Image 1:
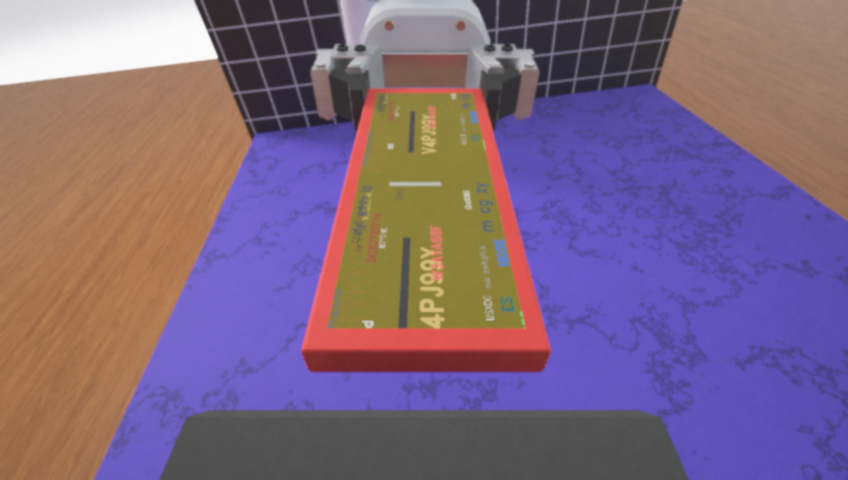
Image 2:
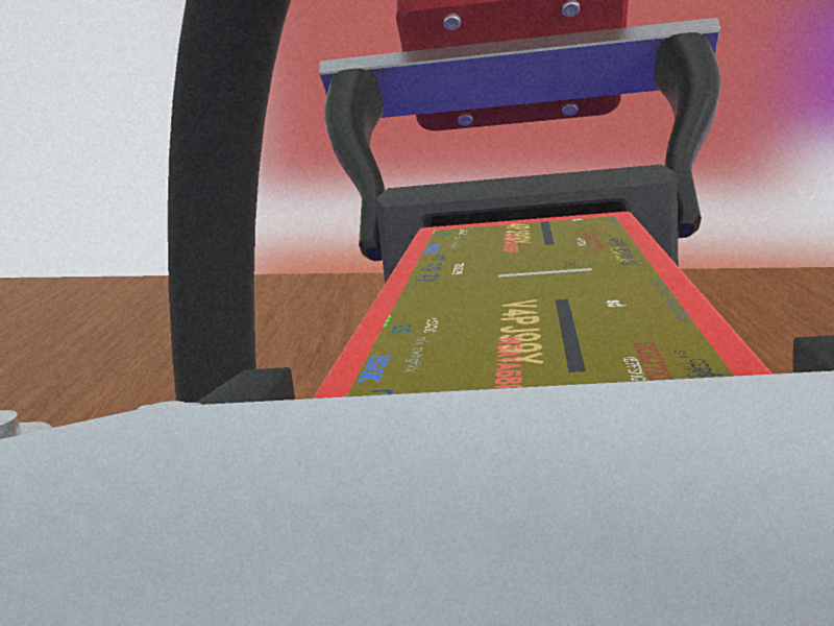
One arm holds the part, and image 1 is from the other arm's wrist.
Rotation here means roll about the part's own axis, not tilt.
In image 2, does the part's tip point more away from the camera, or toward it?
away
